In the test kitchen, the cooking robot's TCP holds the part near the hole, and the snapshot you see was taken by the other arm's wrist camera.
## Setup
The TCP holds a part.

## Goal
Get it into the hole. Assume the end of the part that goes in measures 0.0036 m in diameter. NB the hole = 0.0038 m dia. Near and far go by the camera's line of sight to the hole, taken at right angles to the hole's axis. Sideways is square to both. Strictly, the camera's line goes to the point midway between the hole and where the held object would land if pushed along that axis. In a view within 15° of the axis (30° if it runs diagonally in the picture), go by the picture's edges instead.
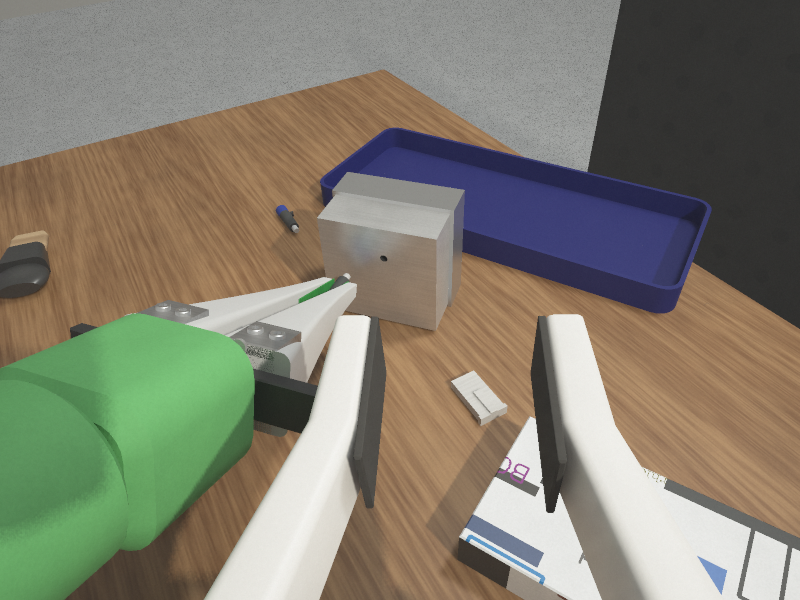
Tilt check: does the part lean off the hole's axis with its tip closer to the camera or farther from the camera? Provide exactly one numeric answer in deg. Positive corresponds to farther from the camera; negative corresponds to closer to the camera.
3
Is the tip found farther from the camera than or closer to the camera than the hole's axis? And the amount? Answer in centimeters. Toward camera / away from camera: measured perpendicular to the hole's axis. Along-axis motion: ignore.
1.82 cm farther
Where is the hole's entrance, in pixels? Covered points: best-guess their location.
[383, 258]
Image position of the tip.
[347, 275]
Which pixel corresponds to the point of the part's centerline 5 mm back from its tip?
[343, 281]
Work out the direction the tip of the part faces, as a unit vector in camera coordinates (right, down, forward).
[0.32, -0.60, 0.73]
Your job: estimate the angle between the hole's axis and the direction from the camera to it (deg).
43
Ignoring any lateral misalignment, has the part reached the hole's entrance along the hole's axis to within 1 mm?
No
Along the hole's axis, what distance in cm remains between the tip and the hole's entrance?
0.58 cm
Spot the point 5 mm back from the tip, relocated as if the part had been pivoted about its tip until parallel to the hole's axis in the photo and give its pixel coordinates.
[343, 282]
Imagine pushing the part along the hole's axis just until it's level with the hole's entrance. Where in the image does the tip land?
[351, 269]
